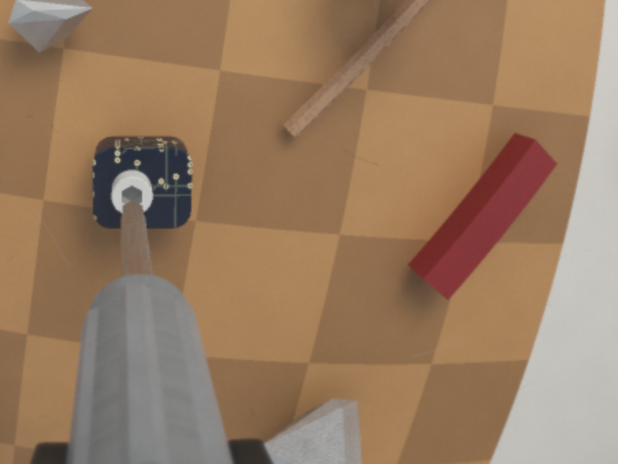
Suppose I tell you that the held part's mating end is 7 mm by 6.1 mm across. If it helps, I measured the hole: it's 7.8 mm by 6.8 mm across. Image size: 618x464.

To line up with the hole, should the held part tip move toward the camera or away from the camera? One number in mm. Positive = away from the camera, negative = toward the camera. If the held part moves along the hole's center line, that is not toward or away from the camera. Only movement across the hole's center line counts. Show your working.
Leading end at (132, 210), hole at (131, 196)
Gap along the axis ≈ 19.3 mm
Pushed straight in, it lands at (131, 193)
Its miss has a component of 3.0 px toward the camera
Scale that way ≈ 2.95 px/mm
Offset = 3.0 / 2.95 = 1.0 mm
Answer: 1.0
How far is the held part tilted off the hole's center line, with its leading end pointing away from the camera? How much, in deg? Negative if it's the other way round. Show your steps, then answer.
If it were straight, the held part would be seen about 17° from end-on
It's seen about 17° from end-on
Its tail end leans 17 - 17 = 0°
Answer: 0
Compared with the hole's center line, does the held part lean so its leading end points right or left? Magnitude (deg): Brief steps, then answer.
Leading end at (132, 210)
50 mm back along its center line: (136, 272)
If it were straight, that would be at (134, 274)
The difference has a component of 2.2 px right
At about 4.45 px/mm, that's 2.2 / 4.45 = 0.5 mm
Its tail end leans asin(0.5 / 50) = 1° that way, so its leading end points left
Answer: left, 1°
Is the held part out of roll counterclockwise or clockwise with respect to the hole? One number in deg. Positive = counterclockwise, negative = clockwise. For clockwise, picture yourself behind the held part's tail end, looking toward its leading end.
0
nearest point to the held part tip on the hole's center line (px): (132, 214)
